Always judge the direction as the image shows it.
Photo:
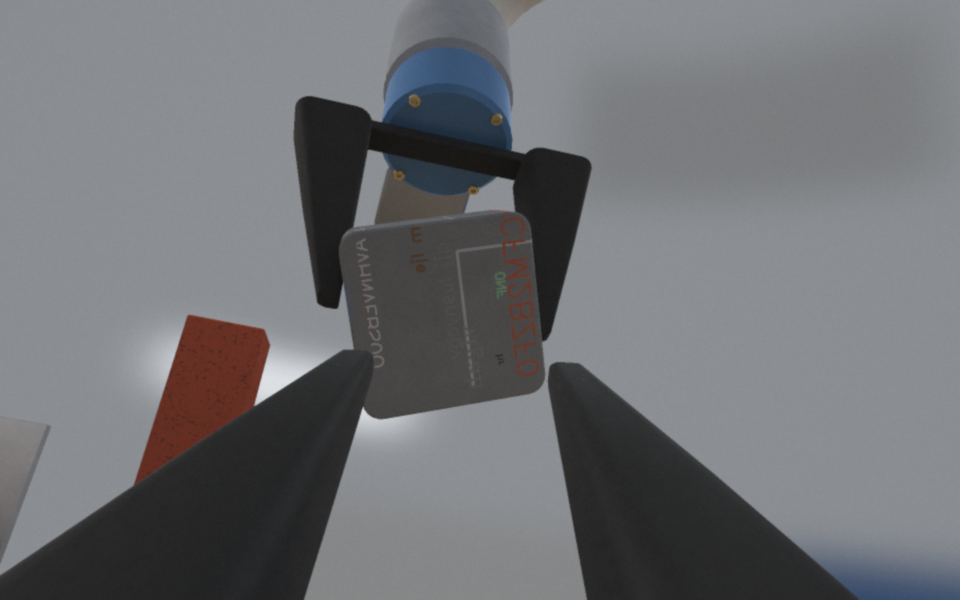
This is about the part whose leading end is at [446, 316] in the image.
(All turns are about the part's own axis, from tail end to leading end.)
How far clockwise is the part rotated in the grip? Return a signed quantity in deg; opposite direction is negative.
-18
